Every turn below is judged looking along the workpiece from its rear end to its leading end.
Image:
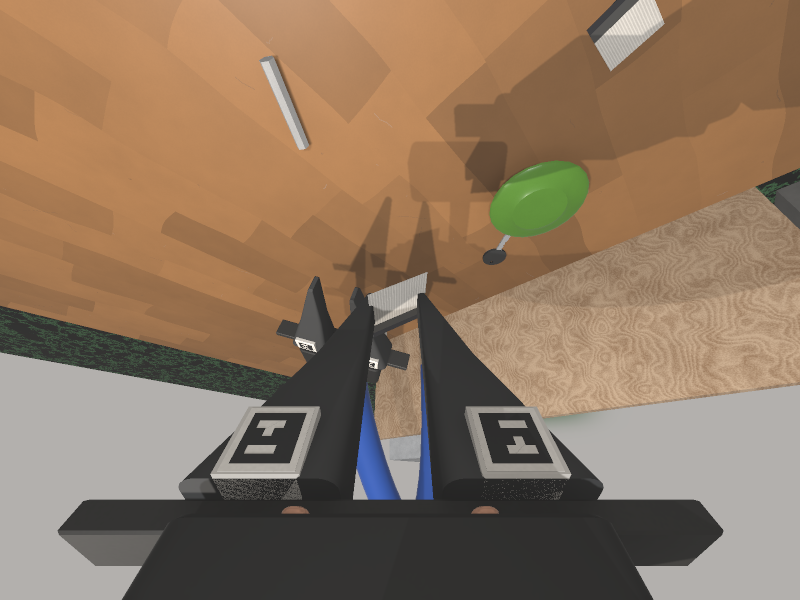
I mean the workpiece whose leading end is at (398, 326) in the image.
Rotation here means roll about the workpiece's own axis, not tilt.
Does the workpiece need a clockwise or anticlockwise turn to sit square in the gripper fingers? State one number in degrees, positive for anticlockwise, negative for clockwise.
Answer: -27.7

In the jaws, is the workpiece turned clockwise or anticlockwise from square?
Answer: anticlockwise
